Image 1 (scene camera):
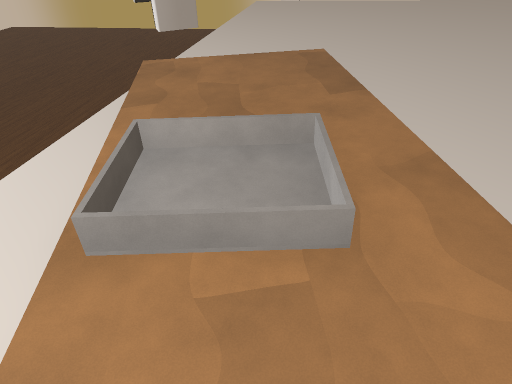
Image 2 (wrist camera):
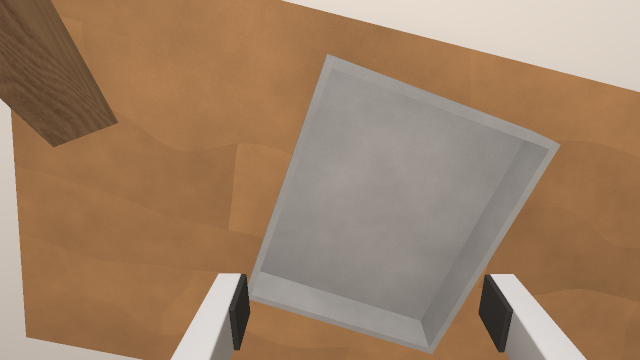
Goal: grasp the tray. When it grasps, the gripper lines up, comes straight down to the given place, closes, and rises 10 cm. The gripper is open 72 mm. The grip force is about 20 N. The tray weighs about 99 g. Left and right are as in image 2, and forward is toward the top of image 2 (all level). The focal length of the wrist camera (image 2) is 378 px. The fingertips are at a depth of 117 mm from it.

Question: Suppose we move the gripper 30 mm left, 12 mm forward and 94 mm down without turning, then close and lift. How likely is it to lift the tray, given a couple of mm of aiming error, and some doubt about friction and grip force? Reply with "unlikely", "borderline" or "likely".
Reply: borderline
